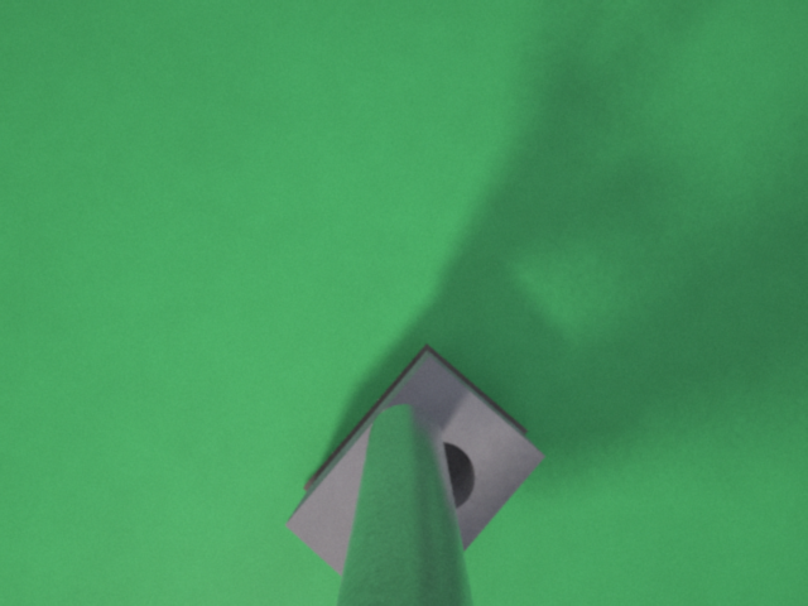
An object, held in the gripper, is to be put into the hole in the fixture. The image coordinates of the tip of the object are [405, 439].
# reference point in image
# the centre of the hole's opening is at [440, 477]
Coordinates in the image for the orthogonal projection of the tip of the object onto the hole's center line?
[441, 486]

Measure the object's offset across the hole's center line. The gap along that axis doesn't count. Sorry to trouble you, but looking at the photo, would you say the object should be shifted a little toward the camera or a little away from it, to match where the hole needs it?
away

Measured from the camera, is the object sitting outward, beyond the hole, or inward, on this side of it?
Inward

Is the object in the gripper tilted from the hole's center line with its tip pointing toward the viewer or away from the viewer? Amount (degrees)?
10 degrees toward

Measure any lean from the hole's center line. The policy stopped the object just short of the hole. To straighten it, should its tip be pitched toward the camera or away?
Its tip should be pitched away from the camera.

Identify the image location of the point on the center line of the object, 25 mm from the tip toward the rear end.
[405, 472]

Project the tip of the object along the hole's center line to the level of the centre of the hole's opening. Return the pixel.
[406, 432]

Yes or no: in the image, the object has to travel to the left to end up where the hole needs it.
No

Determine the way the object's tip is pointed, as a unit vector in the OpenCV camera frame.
[0.00, -0.13, 0.99]
